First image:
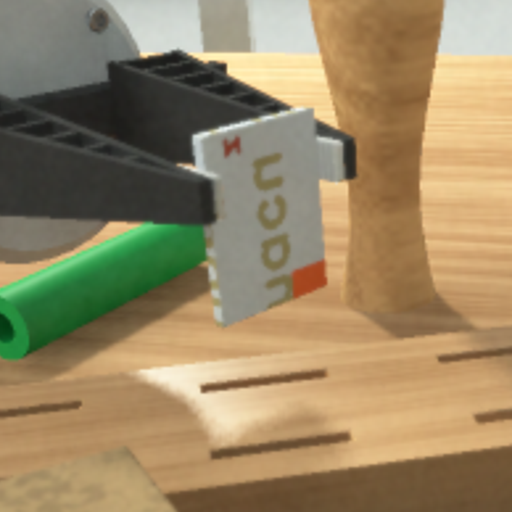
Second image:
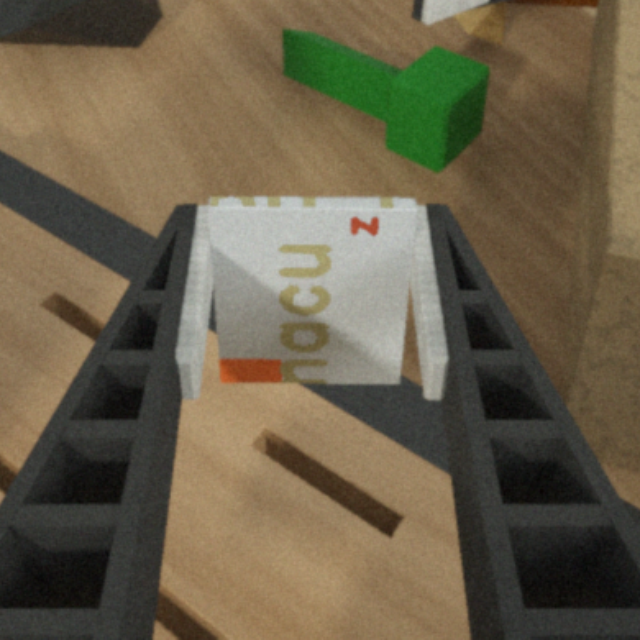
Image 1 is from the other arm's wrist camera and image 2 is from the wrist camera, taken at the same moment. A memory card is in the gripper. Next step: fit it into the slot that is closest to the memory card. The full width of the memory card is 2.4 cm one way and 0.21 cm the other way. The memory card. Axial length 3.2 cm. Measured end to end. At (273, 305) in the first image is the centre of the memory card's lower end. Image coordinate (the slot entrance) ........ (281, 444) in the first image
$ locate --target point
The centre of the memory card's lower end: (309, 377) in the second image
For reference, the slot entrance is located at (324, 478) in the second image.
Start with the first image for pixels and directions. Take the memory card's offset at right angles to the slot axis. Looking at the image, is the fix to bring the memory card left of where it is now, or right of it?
The fix is to bring it left.

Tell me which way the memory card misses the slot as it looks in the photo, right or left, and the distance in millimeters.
Right, 1 millimeter

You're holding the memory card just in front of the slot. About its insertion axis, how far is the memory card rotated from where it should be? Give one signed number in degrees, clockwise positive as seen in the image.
-35°

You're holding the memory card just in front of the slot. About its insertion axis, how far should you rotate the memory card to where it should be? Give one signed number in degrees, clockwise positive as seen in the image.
+35°

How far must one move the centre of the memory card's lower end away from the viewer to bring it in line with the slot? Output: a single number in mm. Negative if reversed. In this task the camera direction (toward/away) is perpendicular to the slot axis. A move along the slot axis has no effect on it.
-3

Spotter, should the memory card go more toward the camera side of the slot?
Yes

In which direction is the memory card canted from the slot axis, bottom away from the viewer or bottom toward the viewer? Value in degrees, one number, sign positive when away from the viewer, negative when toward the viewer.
0
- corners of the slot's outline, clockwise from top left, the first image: (210, 449), (349, 430), (353, 439), (211, 459)
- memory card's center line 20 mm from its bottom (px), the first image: (262, 193)
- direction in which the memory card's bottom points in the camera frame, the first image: [0.05, 0.90, 0.44]
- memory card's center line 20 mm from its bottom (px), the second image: (311, 274)
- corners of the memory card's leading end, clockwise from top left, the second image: (221, 370), (397, 371), (399, 385), (220, 383)
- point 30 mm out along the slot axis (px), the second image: (326, 349)
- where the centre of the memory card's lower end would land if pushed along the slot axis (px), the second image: (309, 488)
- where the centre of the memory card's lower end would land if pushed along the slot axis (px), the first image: (285, 437)
